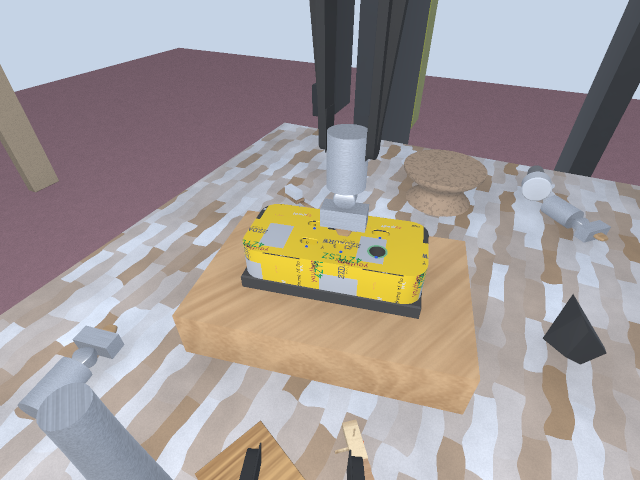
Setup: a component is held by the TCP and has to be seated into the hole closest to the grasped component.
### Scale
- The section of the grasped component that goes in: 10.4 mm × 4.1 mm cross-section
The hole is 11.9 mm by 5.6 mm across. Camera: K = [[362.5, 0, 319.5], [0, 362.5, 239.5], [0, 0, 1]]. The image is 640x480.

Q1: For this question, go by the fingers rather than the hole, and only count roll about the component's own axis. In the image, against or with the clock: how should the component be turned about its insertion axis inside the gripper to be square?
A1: with the clock
